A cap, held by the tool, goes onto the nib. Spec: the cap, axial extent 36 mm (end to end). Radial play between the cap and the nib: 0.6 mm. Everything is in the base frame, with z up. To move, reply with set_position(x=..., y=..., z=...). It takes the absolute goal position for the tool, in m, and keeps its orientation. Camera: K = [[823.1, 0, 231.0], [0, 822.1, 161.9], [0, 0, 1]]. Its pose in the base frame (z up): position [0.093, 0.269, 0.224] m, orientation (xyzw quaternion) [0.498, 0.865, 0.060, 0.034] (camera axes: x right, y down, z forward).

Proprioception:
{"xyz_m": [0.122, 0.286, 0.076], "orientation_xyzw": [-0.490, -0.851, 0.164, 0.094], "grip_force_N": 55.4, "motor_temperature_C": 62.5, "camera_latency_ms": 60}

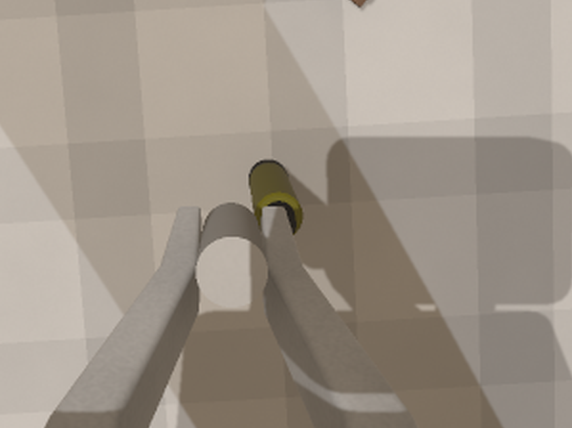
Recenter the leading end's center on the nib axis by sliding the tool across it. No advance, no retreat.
set_position(x=0.117, y=0.295, z=0.076)
